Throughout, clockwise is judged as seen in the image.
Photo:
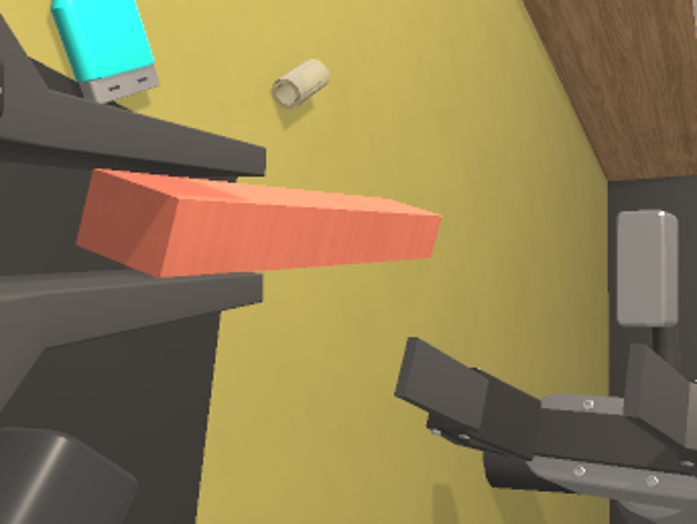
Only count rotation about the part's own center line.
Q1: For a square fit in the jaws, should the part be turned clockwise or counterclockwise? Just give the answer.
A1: Counterclockwise
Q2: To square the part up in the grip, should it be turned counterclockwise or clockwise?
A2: Counterclockwise
